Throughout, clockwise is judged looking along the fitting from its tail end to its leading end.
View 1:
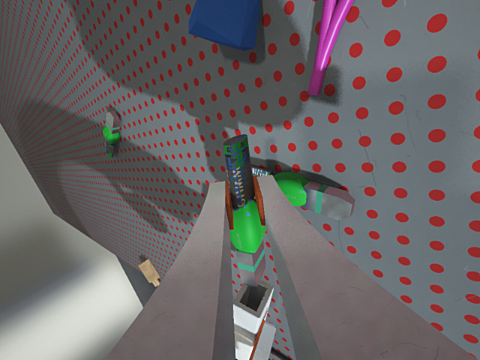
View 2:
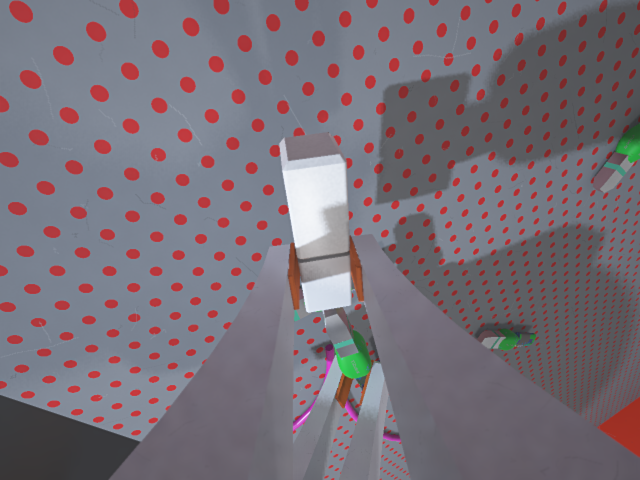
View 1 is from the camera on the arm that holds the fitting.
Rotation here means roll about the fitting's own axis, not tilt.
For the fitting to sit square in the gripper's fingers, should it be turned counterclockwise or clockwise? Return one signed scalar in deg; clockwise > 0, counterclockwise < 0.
-30

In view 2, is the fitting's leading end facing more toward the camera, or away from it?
Toward
